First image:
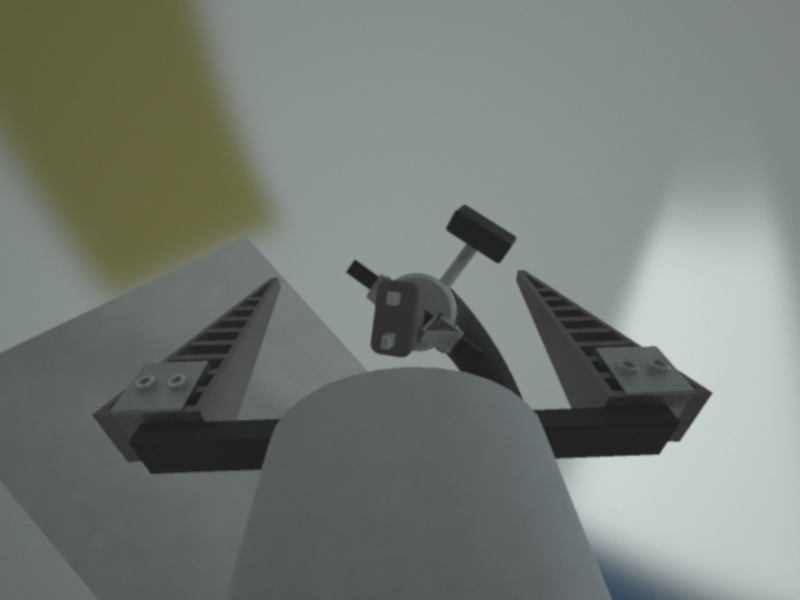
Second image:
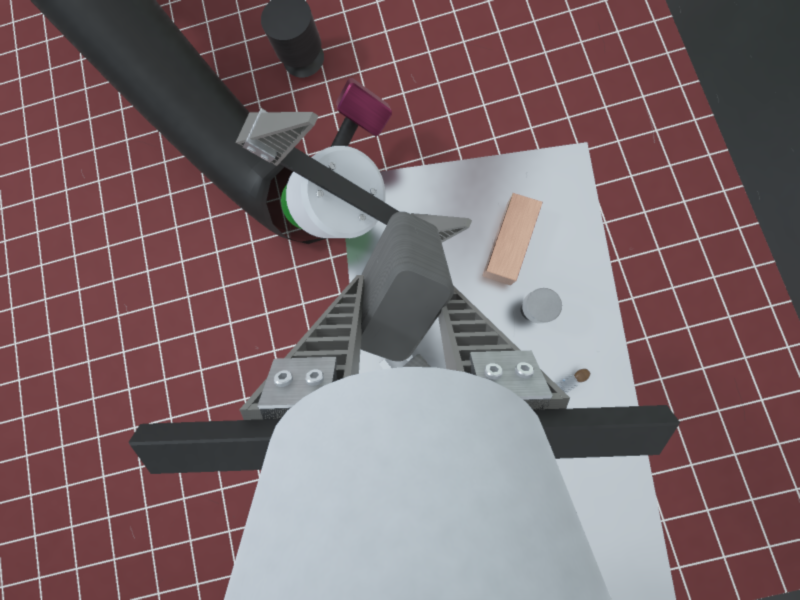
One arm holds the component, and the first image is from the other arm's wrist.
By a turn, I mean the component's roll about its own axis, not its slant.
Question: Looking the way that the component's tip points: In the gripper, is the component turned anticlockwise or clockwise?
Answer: clockwise

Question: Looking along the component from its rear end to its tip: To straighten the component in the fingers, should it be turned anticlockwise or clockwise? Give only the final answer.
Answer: anticlockwise

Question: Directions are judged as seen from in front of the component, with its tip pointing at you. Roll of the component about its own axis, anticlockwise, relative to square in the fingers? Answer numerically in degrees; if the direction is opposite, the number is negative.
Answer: 28

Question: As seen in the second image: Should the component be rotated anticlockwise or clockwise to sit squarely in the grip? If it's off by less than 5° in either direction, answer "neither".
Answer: anticlockwise
